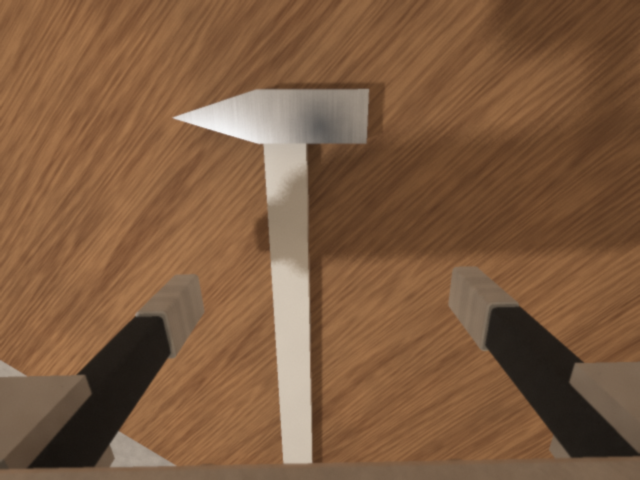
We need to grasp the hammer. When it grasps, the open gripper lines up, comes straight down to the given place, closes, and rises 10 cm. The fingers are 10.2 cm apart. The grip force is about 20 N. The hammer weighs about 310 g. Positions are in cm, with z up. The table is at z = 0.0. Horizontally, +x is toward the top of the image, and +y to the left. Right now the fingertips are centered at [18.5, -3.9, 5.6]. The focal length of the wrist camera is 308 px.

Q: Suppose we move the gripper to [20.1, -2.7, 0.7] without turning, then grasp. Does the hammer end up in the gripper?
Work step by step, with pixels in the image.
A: Open fingertips: [209, 223] and [396, 218]
Their height above the table: 0.7 cm
Way in: clear.
The fingers overlap it by 1.0 cm from their tips.
Width at the pads: 2.0 cm
Once gripped, the pads press on it head-on.
Weight: about 310 g
Center of mass: [291, 163], 3.1 cm horizontally from the middle of where it's gripped
The pads can hold that.
Answer: Yes
